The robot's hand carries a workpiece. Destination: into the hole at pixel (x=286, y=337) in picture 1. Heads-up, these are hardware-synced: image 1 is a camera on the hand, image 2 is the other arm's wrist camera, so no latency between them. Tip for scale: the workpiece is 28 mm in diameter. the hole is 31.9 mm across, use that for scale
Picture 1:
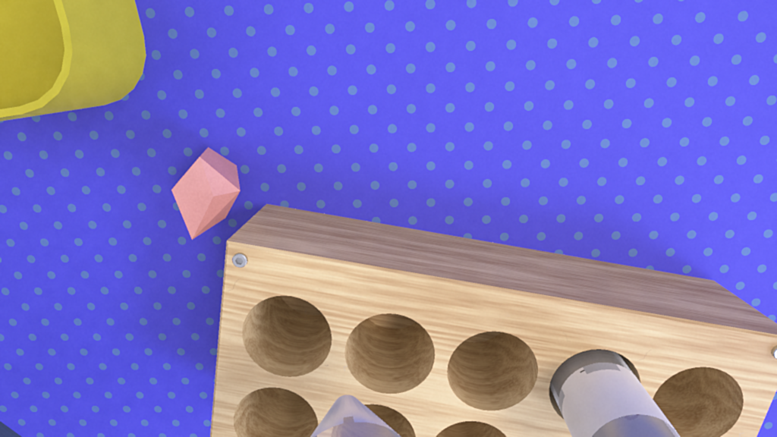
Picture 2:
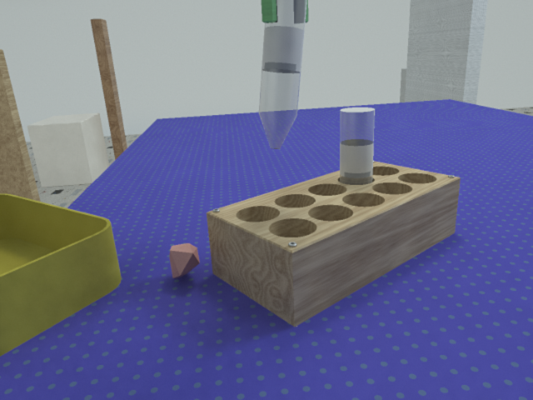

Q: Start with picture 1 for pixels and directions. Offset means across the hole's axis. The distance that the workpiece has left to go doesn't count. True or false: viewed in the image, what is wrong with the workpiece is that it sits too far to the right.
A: True
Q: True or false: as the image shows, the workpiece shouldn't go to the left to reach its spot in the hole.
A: False
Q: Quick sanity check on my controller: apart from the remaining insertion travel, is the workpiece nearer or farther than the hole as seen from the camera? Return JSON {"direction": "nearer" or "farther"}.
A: {"direction": "nearer"}
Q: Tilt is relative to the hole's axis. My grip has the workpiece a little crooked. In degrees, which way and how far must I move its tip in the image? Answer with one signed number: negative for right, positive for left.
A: -10°
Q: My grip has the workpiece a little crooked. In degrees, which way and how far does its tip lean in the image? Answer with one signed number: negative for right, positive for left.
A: 10°
